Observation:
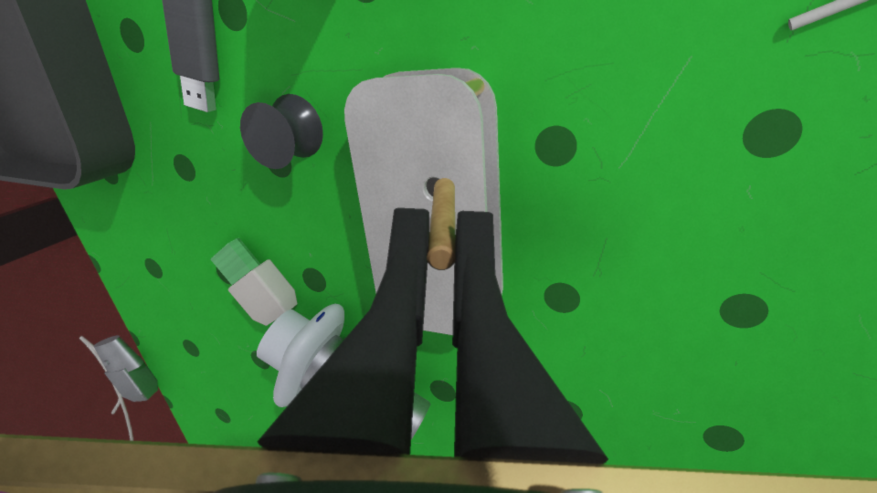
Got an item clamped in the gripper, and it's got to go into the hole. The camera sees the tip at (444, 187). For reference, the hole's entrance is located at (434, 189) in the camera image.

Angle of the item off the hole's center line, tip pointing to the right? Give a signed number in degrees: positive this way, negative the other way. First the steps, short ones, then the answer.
Tip at (444, 187)
30 mm back along its center line: (442, 236)
If it were straight, that would be at (397, 230)
The difference has a component of 42.5 px to the right
At about 4.18 px/mm, that's 42.5 / 4.18 = 10.2 mm
Its back end leans asin(10.2 / 30) = 20° that way, so its tip points to the left
So: -20

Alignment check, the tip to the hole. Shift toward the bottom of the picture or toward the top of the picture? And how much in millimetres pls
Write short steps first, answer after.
Tip at (444, 187), hole at (434, 189)
Gap along the axis ≈ 11.6 mm
Pushed straight in, it lands at (458, 174)
Its miss has a component of 18.3 px toward the top of the picture
Scale that way ≈ 3.09 px/mm
Offset = 18.3 / 3.09 = 5.9 mm
So: 5.9 mm down

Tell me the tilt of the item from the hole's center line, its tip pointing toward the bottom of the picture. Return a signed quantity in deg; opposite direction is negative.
-1
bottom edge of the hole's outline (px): (434, 200)
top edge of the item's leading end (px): (444, 179)
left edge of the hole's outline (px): (423, 188)
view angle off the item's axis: 21°
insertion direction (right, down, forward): [0.37, -0.44, 0.82]
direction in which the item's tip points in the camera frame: [0.03, -0.48, 0.87]
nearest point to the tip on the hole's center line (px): (419, 202)
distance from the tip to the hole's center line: 9.7 mm
